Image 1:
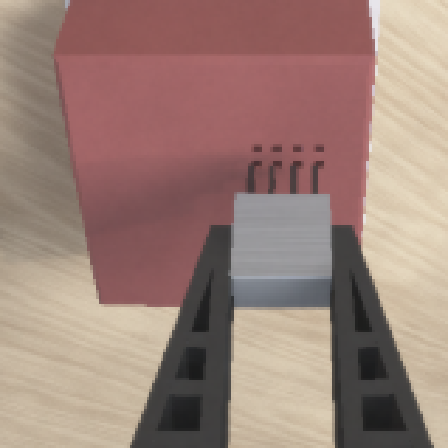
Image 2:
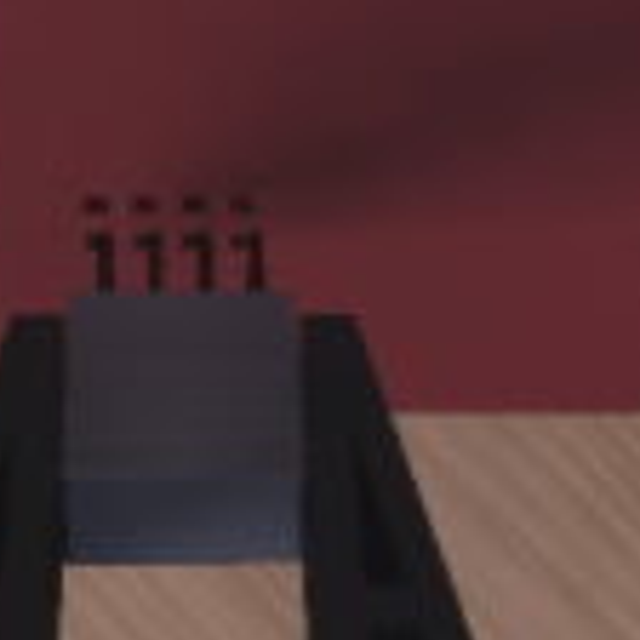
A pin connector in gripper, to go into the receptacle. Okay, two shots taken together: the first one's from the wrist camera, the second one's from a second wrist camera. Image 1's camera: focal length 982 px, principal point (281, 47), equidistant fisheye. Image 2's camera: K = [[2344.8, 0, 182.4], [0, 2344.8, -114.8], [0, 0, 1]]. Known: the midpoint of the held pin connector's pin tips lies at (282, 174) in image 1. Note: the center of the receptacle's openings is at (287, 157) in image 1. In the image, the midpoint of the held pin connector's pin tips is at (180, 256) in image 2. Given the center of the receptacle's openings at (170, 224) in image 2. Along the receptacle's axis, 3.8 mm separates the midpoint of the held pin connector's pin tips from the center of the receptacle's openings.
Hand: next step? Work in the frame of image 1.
Tilt the pin connector's rear end 3° toward the camera, pivoting on its tip. Move the pin connector 1 mm right. Then push it straight in.
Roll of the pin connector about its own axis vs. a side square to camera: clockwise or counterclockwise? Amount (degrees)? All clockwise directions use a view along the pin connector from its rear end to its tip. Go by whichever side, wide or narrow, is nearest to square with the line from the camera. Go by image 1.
0°
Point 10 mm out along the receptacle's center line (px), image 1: (287, 198)
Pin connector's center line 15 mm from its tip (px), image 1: (281, 242)
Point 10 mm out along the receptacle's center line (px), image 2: (169, 322)
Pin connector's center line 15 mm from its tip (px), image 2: (182, 405)
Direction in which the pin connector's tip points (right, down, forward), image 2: [-0.01, -0.52, 0.86]
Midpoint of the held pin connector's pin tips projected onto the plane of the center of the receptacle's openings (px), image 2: (180, 220)
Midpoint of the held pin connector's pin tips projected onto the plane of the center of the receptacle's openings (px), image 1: (282, 158)
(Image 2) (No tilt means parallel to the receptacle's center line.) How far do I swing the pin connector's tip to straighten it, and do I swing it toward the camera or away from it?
3°, toward the camera
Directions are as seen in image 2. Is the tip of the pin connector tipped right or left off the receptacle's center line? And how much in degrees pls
0°
